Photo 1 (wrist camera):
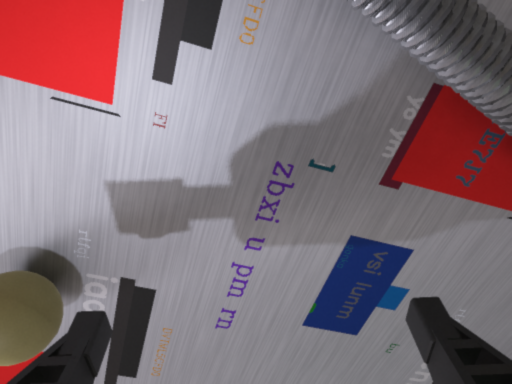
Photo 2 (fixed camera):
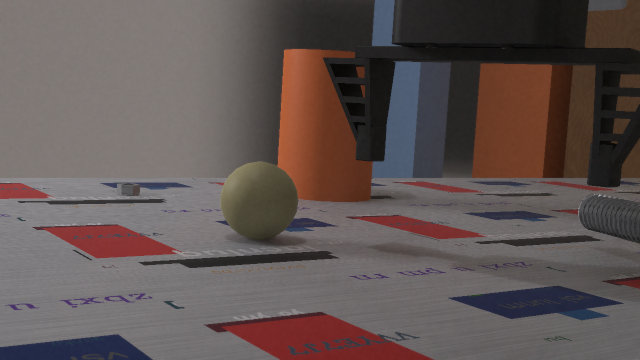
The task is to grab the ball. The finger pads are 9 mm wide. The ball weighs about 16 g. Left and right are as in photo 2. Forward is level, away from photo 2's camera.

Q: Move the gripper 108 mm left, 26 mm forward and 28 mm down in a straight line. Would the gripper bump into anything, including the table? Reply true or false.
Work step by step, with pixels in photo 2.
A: Path of the gripper's tip: (475, 172) to (228, 213)
Height above the table: 42 mm to 14 mm
After 37 mm, a finger hits the ball at (281, 172).
Answer: true
